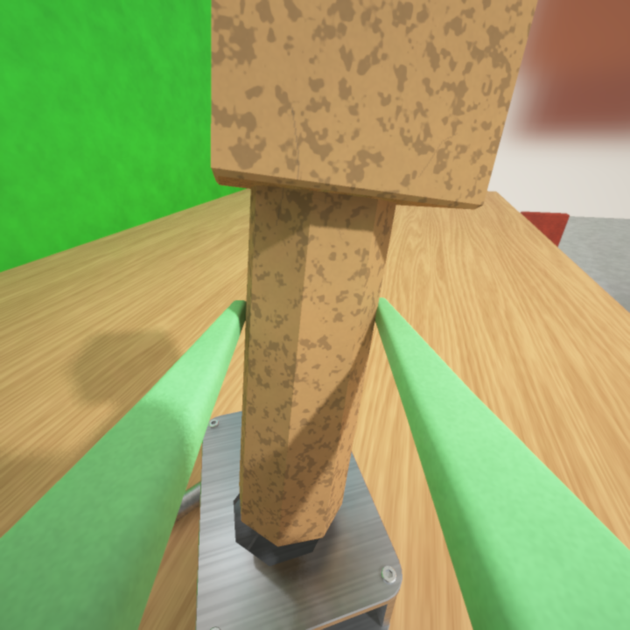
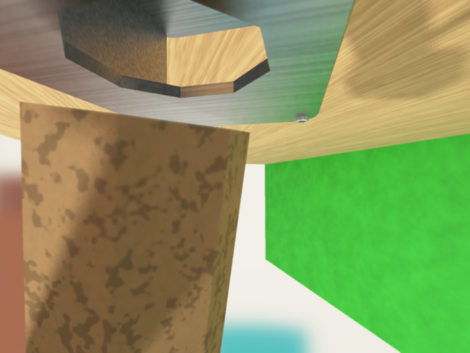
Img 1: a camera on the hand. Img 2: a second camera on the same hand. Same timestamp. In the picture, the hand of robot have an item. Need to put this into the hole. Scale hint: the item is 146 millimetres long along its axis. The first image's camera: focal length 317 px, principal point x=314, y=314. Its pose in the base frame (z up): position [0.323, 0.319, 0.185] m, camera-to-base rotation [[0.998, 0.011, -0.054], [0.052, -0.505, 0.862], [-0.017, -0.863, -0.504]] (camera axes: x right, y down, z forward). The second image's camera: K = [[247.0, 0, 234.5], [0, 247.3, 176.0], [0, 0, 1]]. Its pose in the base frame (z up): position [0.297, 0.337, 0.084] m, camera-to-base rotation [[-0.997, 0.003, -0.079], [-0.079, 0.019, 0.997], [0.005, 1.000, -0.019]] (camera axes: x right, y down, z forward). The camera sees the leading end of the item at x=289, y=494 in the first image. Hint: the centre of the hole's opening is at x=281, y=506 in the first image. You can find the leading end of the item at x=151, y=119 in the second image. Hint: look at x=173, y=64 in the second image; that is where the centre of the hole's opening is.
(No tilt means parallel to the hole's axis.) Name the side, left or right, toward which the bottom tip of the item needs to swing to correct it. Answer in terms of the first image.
right
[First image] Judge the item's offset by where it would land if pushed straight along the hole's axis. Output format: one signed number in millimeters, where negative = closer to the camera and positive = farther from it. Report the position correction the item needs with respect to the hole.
2.3
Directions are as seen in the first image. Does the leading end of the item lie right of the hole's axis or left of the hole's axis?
Right
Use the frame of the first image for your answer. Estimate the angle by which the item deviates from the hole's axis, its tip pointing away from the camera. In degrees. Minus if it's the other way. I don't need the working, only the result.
-9.8
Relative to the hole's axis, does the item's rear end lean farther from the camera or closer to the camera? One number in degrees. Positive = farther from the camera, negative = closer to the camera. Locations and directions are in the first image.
9.8
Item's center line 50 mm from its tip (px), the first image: x=303, y=371
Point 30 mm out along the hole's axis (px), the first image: x=275, y=456
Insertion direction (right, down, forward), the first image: [0.02, 0.86, 0.50]
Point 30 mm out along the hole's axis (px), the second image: x=173, y=220
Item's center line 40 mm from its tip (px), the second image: x=138, y=310
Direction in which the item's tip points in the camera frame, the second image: [0.13, -0.98, -0.17]
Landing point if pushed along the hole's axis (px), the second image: x=151, y=60
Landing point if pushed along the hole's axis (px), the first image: x=291, y=510
